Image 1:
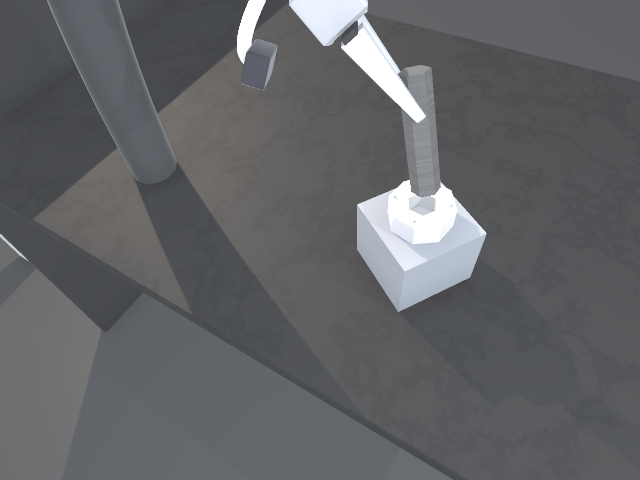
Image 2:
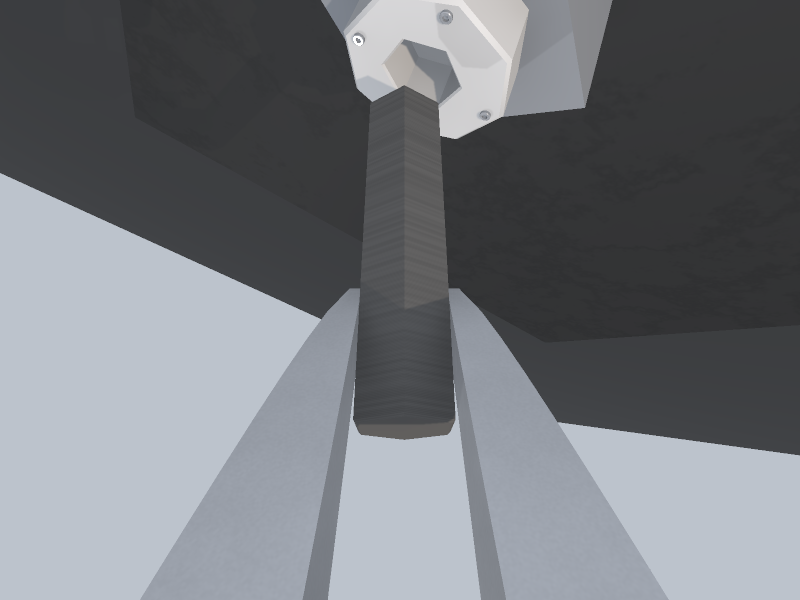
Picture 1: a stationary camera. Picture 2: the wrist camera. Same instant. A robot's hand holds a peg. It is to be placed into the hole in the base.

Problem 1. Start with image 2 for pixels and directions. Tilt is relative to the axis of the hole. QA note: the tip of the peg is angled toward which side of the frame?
Left
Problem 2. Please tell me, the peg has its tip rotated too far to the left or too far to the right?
Too far to the left.
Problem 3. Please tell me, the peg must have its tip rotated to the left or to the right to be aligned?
To the right.
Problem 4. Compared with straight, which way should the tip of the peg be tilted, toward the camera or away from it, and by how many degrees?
Toward the camera, 15°
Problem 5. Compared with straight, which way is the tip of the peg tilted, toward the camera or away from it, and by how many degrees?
Away from the camera, 15°
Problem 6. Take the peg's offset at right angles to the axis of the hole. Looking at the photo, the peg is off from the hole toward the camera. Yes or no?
No
